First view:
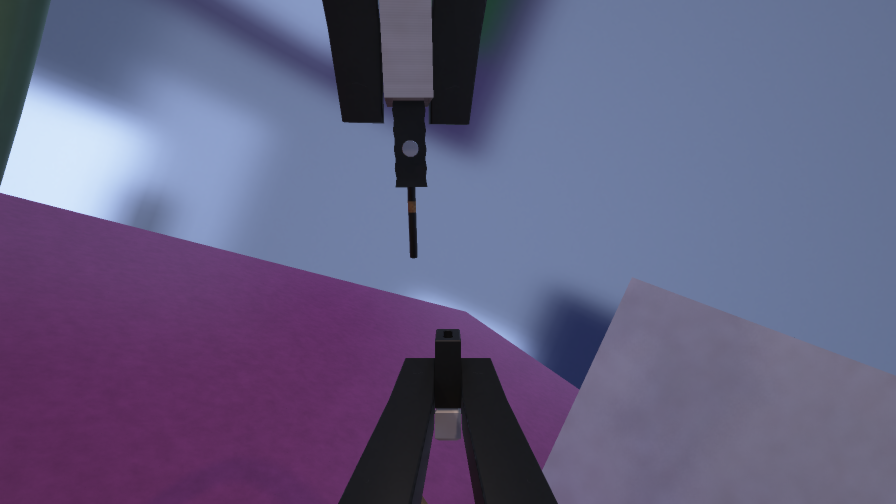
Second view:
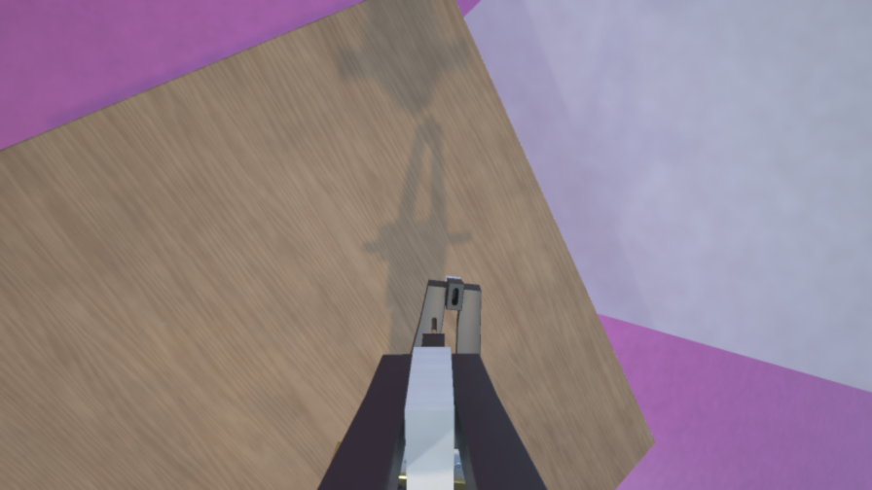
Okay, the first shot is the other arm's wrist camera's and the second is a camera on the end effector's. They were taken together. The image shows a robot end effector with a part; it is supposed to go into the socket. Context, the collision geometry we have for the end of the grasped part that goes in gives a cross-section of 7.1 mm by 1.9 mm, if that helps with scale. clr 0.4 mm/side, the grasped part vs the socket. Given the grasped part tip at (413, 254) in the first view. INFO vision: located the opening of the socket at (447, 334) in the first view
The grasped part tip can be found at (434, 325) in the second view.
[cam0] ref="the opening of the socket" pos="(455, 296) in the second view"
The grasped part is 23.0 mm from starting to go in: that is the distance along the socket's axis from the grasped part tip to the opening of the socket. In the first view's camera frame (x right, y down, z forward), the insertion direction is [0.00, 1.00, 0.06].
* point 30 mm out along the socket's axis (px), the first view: (447, 227)
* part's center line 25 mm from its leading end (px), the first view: (410, 155)
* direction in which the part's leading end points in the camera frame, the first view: [0.01, 0.97, 0.25]
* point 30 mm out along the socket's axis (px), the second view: (461, 309)
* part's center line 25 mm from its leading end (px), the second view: (433, 358)
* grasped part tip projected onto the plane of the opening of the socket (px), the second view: (433, 313)
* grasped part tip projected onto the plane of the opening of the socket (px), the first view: (414, 342)
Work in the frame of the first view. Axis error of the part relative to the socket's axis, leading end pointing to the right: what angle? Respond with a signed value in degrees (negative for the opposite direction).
1
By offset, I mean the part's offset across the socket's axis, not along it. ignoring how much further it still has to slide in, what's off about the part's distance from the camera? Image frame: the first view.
it's too close
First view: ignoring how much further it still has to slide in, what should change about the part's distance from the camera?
make it farther
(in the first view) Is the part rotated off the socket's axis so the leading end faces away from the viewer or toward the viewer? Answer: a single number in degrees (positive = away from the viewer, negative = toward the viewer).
11
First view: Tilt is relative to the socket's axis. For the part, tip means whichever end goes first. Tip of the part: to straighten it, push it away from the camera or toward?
Toward
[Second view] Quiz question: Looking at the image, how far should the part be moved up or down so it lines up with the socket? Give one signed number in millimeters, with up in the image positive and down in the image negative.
+7.4 mm
